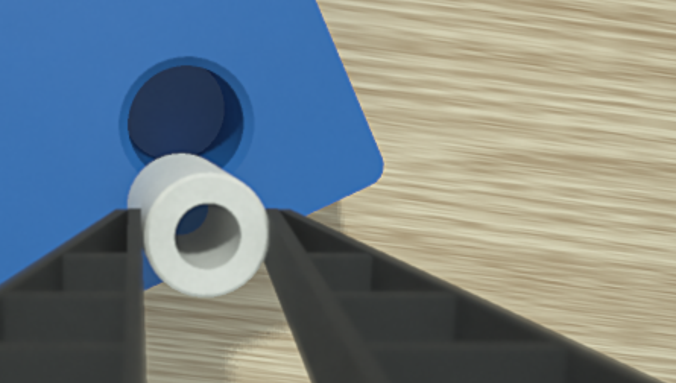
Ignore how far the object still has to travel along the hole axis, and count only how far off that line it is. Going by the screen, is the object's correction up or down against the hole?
The correction is up on the screen.
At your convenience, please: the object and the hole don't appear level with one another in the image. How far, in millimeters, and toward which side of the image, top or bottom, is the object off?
Toward the bottom, 12.4 mm
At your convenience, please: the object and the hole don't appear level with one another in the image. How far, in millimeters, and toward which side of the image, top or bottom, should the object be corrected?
Toward the top, 12.4 mm
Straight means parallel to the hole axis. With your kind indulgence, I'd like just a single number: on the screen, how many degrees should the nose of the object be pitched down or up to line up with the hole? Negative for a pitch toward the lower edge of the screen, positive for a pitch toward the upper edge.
+2°
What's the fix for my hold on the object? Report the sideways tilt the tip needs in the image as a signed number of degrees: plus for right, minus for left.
3°
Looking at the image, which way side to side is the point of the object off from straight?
Left
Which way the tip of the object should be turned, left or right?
It should be turned to the right.
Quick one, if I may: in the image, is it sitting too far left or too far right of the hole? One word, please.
left
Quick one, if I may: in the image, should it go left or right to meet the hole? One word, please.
right
